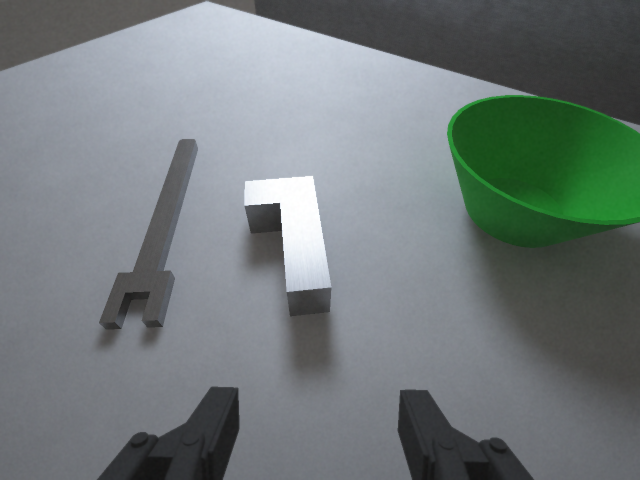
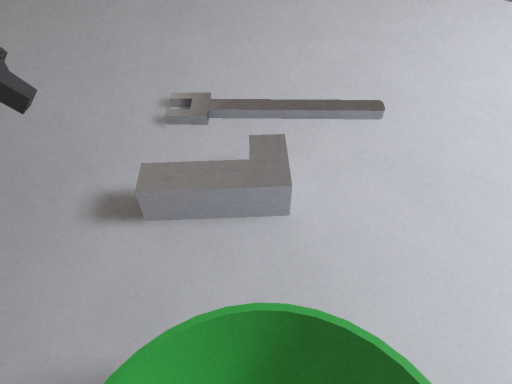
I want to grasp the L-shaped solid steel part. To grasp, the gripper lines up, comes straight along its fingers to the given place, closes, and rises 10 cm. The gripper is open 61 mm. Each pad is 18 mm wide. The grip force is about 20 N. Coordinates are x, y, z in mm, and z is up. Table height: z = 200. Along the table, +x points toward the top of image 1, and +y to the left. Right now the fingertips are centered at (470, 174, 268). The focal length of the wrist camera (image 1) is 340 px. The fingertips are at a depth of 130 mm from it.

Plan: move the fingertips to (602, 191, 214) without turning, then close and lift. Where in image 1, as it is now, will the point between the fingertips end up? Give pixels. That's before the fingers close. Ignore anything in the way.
(296, 235)

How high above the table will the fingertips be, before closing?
14 mm

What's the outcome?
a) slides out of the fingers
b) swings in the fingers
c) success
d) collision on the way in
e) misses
c
